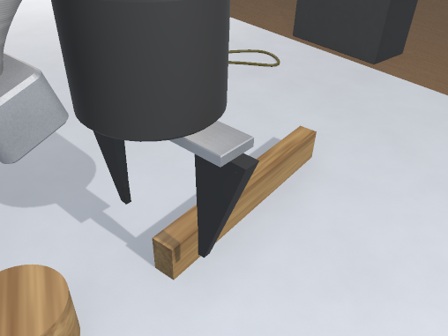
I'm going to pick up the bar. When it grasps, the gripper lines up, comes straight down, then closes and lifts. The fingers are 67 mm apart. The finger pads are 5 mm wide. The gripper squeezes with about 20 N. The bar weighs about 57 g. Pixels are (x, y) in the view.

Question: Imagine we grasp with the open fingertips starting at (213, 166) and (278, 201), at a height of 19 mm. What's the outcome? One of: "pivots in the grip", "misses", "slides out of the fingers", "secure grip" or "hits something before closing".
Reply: secure grip
